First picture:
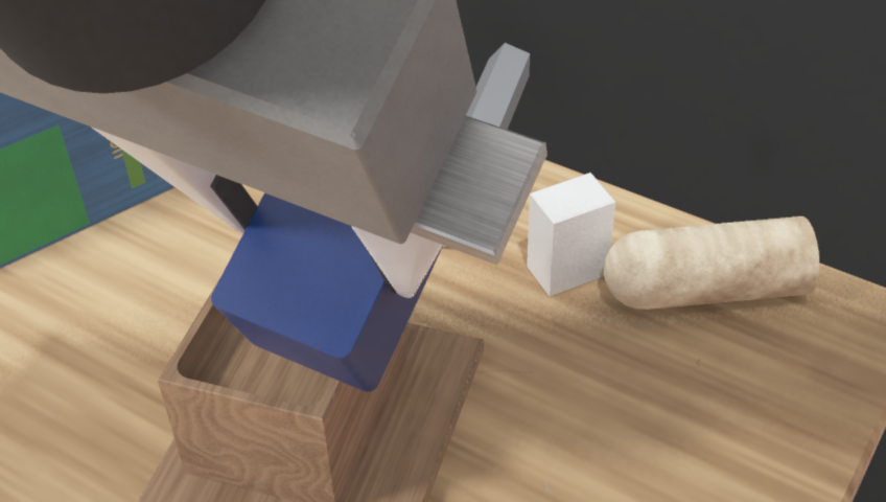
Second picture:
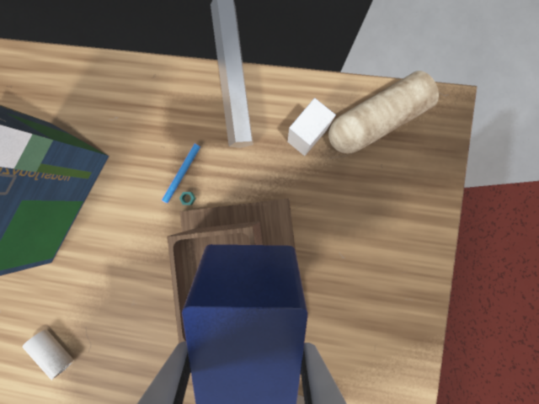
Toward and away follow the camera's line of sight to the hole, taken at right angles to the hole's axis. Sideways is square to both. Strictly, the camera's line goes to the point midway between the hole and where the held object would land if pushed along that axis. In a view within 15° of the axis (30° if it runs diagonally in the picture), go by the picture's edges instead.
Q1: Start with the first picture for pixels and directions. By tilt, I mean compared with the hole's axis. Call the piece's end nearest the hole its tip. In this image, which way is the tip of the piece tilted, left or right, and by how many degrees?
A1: Right, 11 degrees
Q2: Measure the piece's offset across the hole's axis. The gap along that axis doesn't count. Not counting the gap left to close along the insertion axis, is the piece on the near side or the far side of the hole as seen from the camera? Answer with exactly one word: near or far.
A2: near
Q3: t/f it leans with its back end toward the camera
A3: true
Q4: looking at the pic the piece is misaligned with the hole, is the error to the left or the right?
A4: to the right
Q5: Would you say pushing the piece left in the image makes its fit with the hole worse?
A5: No
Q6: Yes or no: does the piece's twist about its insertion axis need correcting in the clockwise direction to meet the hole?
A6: No
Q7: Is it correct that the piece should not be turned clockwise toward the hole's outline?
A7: Yes
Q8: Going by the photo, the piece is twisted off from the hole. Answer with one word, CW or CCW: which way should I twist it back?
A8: CCW
